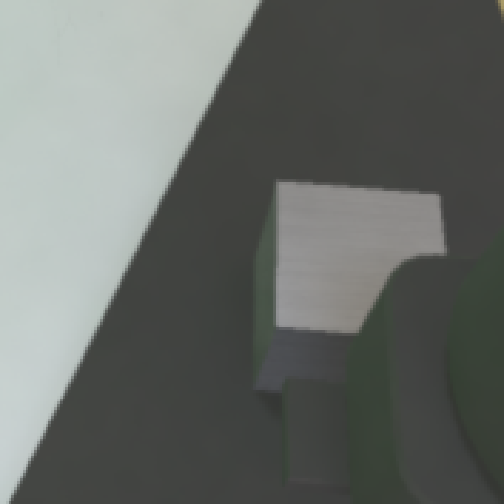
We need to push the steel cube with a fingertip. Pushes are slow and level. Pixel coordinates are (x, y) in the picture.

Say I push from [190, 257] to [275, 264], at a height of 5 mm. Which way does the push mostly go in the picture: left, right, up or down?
right

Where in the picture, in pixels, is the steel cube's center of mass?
[343, 295]

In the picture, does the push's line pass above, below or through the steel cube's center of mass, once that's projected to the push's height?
Above it

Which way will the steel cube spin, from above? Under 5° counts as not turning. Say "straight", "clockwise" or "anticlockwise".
clockwise
